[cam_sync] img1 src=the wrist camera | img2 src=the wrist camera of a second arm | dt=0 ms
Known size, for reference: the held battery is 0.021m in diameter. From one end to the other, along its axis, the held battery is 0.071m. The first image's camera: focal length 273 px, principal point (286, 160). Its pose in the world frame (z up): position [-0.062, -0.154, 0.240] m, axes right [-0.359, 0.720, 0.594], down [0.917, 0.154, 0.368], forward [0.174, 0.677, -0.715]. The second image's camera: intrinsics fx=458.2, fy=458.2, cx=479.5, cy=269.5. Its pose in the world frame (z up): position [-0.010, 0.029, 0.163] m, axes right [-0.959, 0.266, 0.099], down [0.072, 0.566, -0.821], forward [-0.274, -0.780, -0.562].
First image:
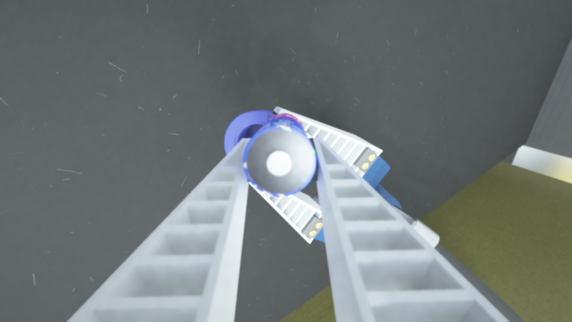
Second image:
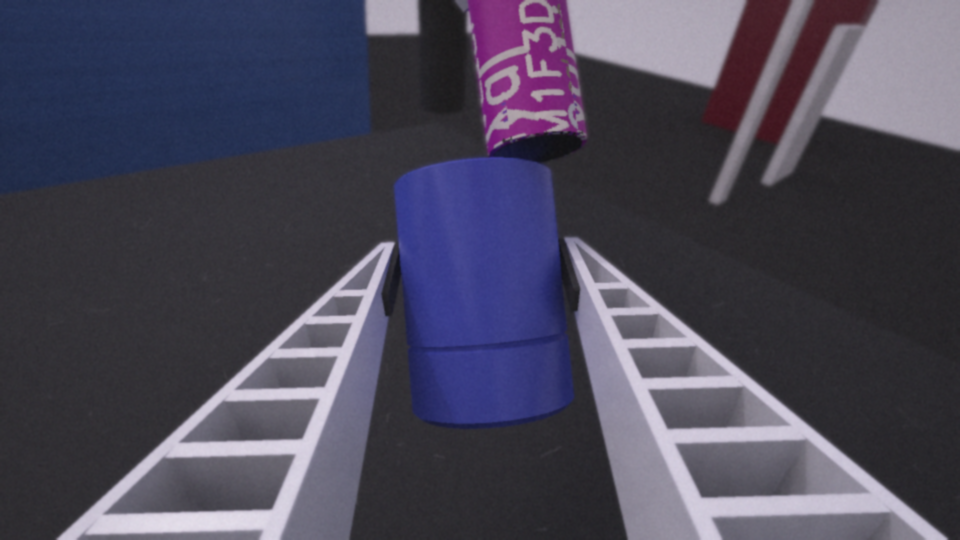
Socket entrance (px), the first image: (256, 143)
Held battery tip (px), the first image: (284, 132)
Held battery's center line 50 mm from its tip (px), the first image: (281, 149)
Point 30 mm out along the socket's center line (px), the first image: (249, 152)
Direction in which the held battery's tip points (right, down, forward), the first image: [0.02, -0.22, 0.98]
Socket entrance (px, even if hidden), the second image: (472, 181)
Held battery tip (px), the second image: (537, 151)
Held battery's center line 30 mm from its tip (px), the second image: (518, 15)
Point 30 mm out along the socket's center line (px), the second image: (461, 55)
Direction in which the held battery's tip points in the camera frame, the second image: [0.13, 0.99, -0.05]
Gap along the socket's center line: 3.1 mm
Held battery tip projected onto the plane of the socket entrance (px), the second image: (538, 165)
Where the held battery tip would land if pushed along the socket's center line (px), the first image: (284, 132)
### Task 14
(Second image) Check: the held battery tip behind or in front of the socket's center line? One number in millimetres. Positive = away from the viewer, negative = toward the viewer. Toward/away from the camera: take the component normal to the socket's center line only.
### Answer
-7.3
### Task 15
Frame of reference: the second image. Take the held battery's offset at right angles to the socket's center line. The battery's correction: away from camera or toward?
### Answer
Away from the camera.
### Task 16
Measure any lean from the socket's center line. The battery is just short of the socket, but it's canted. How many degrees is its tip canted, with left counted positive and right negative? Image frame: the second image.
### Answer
-2°
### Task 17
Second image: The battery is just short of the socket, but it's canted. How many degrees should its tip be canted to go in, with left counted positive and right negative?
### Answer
+2°
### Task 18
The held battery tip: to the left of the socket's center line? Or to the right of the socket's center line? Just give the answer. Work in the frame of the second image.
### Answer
Right
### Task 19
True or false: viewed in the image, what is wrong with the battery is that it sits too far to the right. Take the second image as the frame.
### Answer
True
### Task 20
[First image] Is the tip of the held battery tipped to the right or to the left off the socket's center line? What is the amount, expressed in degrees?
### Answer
Right, 1°
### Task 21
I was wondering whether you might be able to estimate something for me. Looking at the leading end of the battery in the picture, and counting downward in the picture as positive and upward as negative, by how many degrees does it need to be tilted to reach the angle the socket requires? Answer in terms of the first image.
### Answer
+2°
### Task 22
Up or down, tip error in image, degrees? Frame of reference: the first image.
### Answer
Up 2°
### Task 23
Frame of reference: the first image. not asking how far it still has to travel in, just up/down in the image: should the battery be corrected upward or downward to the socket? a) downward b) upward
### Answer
a
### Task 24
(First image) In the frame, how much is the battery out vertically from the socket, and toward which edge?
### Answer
6.4 mm, toward the top edge
